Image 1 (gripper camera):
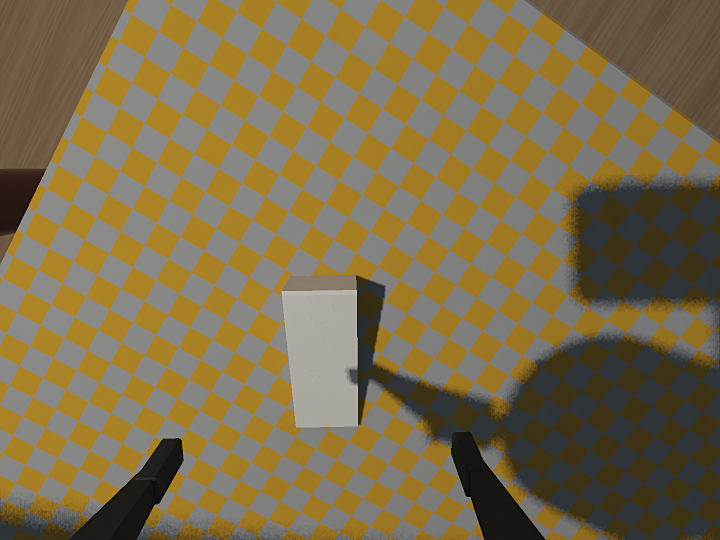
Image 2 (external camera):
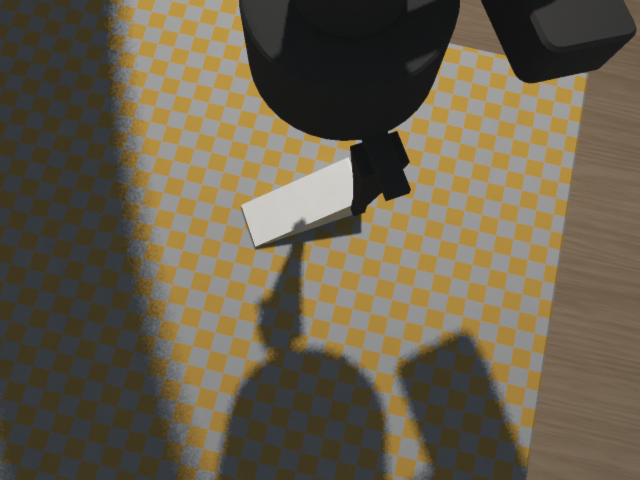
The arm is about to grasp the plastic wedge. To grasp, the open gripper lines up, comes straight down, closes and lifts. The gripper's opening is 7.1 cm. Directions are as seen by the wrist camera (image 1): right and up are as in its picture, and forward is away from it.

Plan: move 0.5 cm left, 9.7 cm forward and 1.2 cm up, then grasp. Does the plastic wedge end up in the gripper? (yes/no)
yes

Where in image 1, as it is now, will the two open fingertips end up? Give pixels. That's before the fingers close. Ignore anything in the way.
(249, 345) and (400, 342)

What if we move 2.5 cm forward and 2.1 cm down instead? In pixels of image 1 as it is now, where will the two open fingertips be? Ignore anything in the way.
(212, 486) and (436, 480)

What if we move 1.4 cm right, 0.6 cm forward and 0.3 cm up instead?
(240, 428) and (495, 422)

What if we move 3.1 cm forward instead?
(218, 414) and (433, 409)

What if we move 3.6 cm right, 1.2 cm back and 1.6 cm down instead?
(315, 537) and (609, 529)
